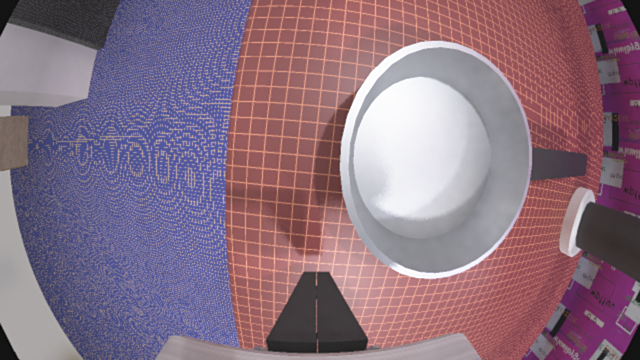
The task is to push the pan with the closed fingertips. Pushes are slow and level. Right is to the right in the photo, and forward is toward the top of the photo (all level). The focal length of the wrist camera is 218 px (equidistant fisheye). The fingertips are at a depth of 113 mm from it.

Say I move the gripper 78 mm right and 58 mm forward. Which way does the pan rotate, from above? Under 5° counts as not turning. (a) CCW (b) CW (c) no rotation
c
